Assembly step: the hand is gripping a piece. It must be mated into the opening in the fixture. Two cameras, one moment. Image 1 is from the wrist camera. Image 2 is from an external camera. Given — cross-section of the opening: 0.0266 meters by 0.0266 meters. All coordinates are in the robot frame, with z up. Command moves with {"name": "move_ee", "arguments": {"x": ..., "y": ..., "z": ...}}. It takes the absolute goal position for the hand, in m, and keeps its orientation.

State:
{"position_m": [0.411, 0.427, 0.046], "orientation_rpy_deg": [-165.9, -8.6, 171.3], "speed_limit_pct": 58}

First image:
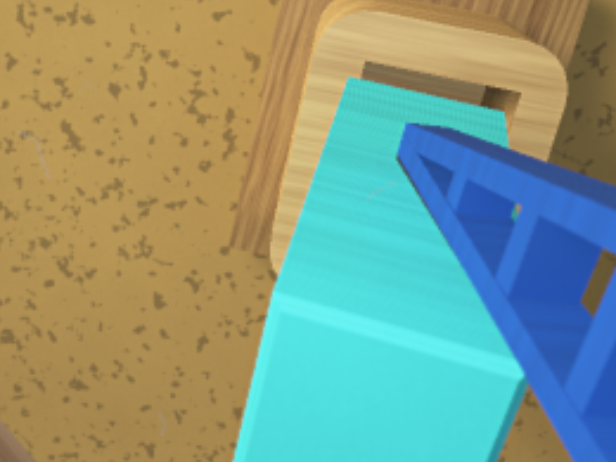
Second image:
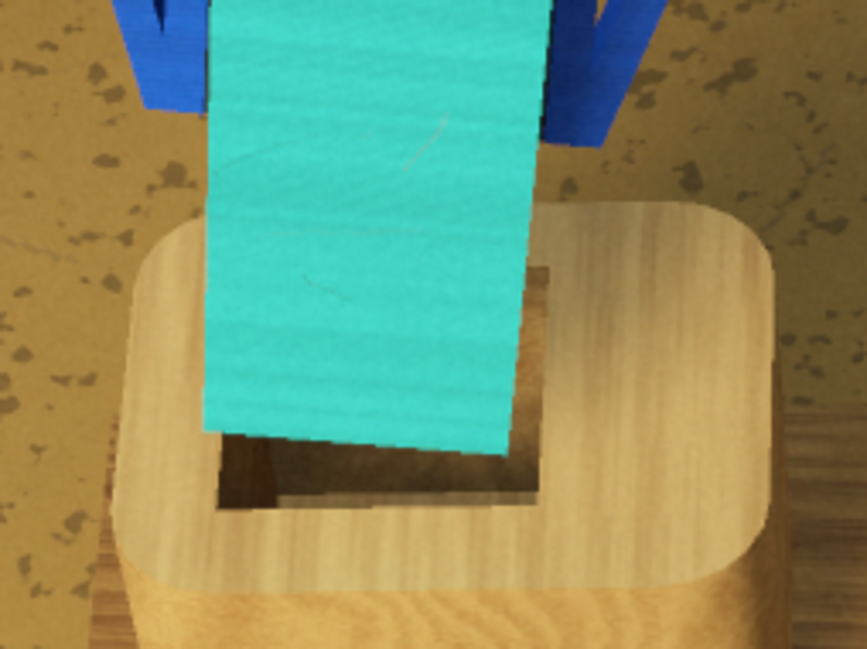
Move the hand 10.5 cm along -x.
{"name": "move_ee", "arguments": {"x": 0.306, "y": 0.427, "z": 0.046}}
